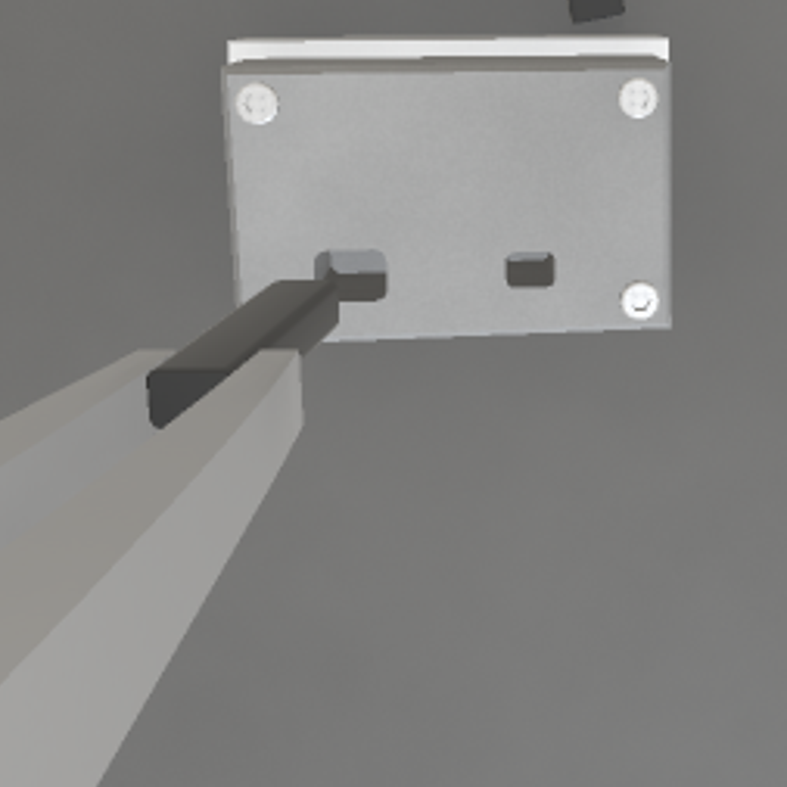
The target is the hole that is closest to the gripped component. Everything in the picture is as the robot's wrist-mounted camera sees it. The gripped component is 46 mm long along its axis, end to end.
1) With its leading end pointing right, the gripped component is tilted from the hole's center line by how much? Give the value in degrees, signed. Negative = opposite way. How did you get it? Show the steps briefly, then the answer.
Leading end at (305, 304)
30 mm back along its center line: (237, 361)
If it were straight, that would be at (274, 359)
The difference has a component of 37.3 px left
At about 8.12 px/mm, that's 37.3 / 8.12 = 4.6 mm
Its tail end leans asin(4.6 / 30) = 9° that way, so its leading end points right
So: 9
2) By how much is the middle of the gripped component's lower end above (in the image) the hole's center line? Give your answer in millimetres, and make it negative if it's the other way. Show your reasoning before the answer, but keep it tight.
Leading end at (305, 304), hole at (351, 276)
Gap along the axis ≈ 12.7 mm
Pushed straight in, it lands at (315, 285)
Its miss has a component of 8.1 px down in the image
Scale that way ≈ 6.13 px/mm
Offset = 8.1 / 6.13 = 1.3 mm
So: -1.3
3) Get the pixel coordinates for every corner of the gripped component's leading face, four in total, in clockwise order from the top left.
(272, 282), (335, 282), (337, 325), (274, 325)
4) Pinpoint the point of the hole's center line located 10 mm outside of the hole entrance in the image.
(344, 290)
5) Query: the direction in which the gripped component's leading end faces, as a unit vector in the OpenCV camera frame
[0.00, -0.19, 0.98]
